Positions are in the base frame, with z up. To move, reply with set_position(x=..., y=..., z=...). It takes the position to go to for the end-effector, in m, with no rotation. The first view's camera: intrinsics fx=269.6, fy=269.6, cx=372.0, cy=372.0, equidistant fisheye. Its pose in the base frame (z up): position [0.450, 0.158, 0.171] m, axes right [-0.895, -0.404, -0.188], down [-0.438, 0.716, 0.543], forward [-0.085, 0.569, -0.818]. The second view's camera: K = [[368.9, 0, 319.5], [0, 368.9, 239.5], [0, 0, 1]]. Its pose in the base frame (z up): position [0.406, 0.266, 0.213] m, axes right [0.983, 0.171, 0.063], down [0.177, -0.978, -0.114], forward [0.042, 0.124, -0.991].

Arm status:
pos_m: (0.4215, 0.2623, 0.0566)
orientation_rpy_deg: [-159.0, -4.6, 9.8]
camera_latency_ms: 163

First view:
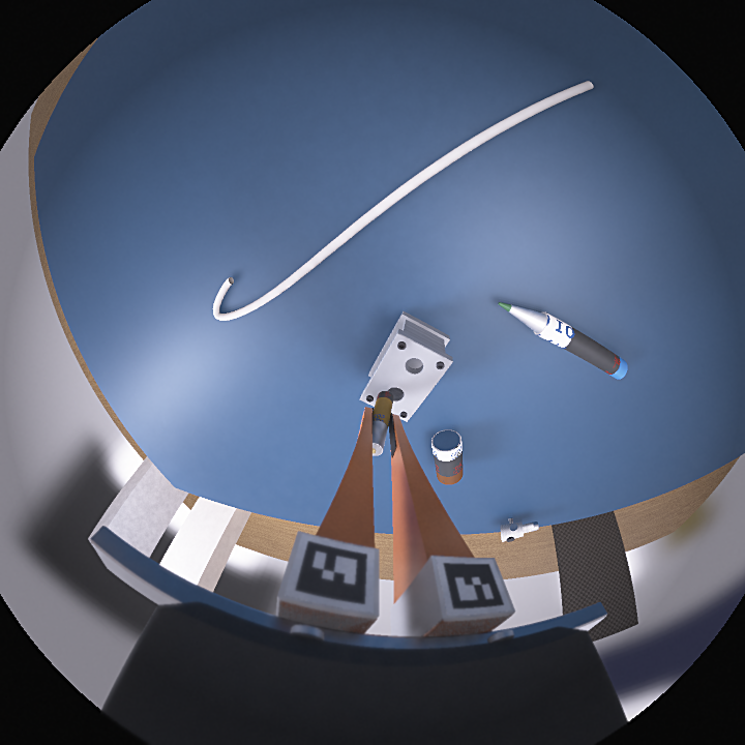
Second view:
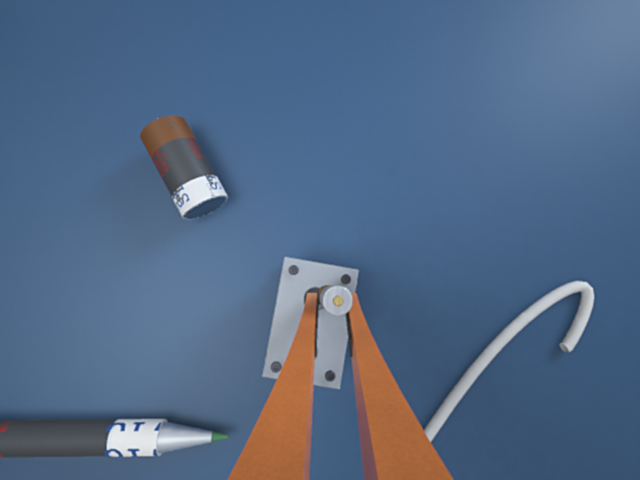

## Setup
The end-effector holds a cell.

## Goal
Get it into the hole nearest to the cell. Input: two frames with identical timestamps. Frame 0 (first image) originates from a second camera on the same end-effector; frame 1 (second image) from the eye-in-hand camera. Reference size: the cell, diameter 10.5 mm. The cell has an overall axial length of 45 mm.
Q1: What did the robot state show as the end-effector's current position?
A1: (0.4215, 0.2623, 0.0566)

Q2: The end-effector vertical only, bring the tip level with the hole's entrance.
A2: set_position(x=0.4215, y=0.2623, z=0.0530)
